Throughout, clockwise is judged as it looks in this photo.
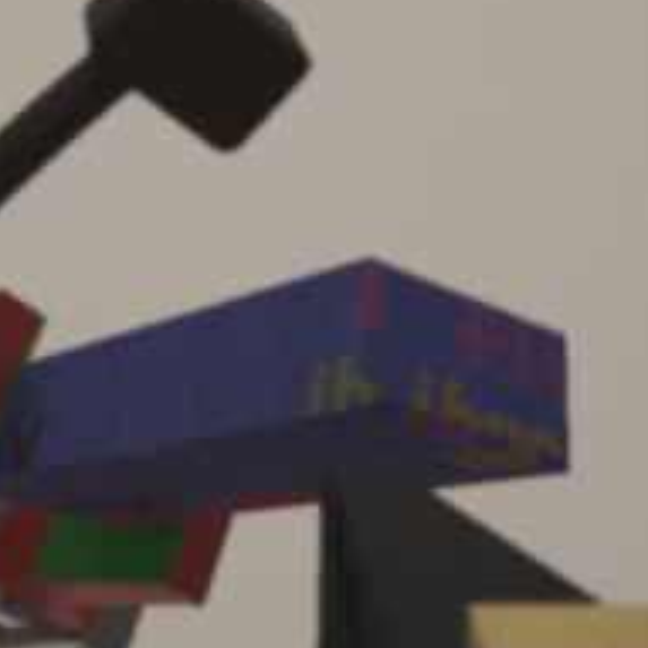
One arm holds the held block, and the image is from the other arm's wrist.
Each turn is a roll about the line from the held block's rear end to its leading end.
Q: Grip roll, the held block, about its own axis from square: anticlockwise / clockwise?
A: Anticlockwise
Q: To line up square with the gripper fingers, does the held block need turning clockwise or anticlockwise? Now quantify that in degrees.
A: Clockwise, 14°
